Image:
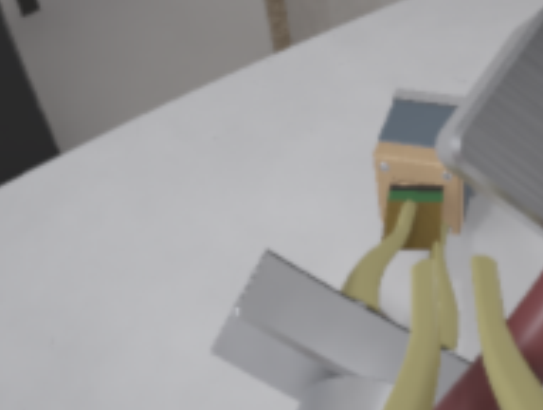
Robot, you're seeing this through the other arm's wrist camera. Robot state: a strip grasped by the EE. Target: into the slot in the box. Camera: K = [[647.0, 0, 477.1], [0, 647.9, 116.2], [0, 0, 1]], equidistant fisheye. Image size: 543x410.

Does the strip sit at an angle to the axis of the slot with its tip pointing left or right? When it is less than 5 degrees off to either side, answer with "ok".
Left
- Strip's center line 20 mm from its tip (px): (412, 219)
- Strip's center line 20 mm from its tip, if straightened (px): (405, 219)
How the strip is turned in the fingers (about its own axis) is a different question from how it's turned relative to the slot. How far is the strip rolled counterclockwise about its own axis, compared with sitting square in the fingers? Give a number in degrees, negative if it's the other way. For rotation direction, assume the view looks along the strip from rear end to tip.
32
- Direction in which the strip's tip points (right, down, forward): [0.01, -0.63, 0.78]
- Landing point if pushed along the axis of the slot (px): (419, 177)
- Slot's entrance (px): (420, 183)
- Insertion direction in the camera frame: [0.16, -0.63, 0.76]
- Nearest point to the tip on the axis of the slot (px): (417, 191)
